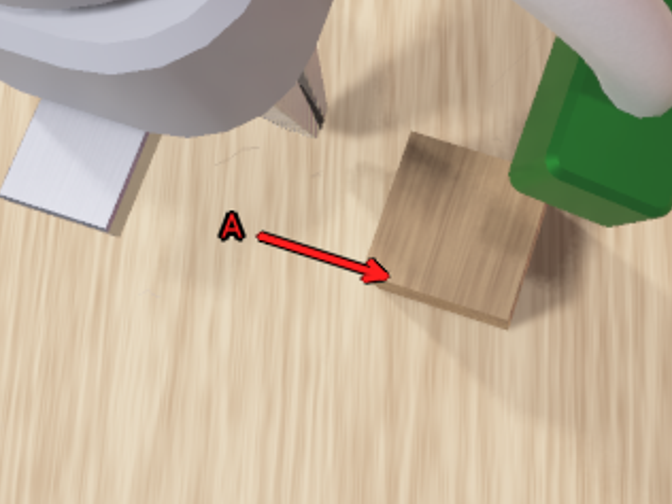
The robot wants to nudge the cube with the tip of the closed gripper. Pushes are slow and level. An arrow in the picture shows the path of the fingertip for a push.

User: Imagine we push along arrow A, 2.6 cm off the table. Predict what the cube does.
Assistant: It slides, and turns counterclockwise by about 15° (seen from above).
